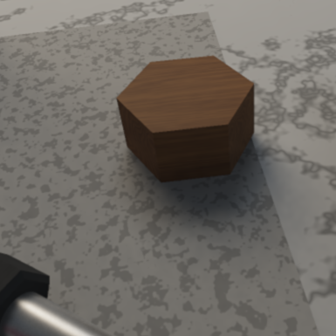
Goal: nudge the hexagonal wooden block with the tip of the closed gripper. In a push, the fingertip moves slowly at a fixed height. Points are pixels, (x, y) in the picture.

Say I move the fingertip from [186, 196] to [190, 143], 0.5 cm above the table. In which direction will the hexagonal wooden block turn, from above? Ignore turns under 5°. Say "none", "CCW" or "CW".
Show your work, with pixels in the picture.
In the picture, it goes mostly up.
The center of mass is at [188, 115]. Projected to the push's height, it's at [190, 134].
The push's line passes through the center of mass.
Pushing up, through the center of mass, slides it with almost no turn.
Answer: none
